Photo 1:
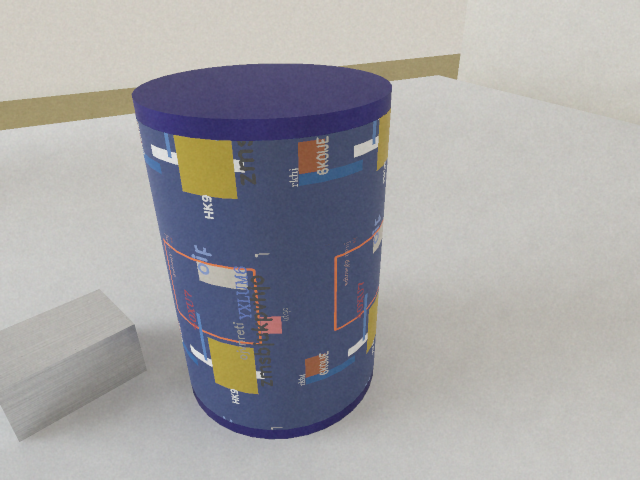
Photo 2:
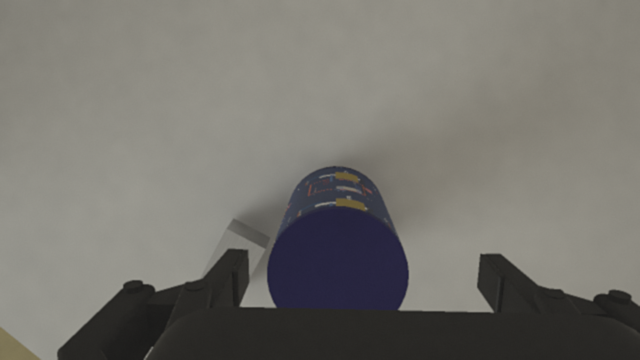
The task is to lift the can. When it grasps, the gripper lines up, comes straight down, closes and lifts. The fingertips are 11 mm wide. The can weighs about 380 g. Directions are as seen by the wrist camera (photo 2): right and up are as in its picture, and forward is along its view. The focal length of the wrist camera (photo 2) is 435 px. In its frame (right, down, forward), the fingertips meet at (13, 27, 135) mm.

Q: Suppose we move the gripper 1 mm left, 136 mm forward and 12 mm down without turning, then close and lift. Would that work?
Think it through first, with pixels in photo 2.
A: Open fingertips: (282, 242) and (396, 244)
Their height above the table: 64 mm
Way in: a finger hits the can at (272, 284).
Answer: No
